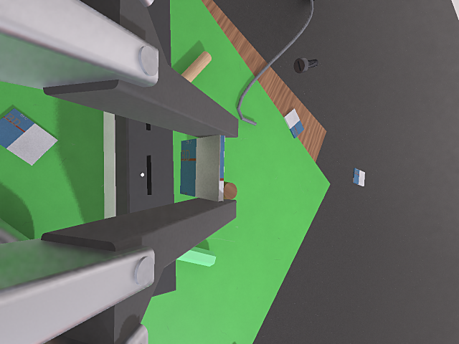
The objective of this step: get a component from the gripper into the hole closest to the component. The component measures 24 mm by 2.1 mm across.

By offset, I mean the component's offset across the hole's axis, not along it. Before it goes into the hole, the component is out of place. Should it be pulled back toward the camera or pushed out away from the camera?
Pushed out
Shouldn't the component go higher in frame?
No
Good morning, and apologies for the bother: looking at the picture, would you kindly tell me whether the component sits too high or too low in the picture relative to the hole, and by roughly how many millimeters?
Too high, by 1.1 mm
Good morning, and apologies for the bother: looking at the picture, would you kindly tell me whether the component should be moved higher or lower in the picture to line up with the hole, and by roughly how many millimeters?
Lower, by 1.1 mm
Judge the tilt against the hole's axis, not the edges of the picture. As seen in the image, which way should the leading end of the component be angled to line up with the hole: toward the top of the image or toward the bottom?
bottom
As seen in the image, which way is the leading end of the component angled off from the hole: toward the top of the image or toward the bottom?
top
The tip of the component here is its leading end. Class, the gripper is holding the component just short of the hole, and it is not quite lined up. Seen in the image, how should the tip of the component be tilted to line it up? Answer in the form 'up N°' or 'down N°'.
down 5°
